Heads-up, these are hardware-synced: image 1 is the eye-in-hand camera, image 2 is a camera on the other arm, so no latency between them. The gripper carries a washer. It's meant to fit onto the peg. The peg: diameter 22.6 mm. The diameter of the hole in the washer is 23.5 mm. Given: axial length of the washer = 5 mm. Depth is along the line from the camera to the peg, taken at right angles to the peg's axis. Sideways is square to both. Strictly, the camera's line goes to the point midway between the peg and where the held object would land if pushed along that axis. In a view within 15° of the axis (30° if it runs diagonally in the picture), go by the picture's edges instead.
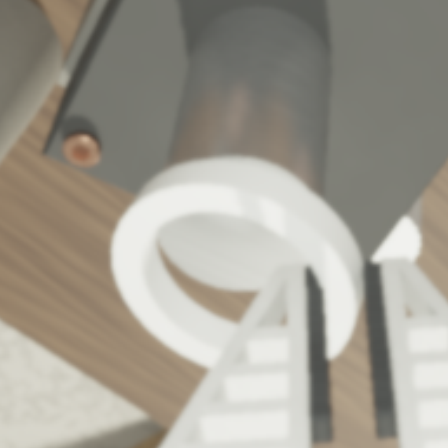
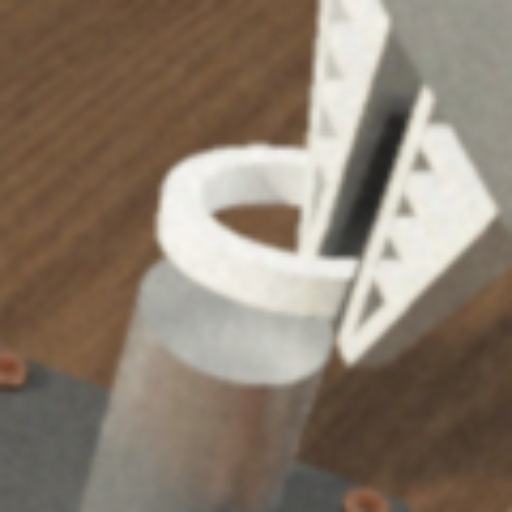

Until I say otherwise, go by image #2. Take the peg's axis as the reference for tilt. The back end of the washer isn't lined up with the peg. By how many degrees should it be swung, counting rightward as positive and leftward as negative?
+7.5°

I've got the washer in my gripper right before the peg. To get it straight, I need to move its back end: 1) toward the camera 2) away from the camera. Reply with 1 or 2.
1

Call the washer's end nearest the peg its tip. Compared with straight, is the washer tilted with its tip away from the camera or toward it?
It's tilted with its tip toward the camera.
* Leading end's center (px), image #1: (244, 260)
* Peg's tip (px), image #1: (238, 226)
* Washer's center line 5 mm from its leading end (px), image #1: (232, 286)
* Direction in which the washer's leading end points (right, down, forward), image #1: [0.26, -0.65, 0.72]
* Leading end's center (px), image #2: (297, 250)
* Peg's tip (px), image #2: (235, 314)
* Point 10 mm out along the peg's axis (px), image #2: (255, 249)
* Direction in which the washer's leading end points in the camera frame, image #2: [-0.07, 0.93, 0.35]
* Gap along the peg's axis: 11.8 mm
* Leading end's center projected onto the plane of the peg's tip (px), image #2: (272, 327)
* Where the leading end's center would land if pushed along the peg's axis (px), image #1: (252, 203)
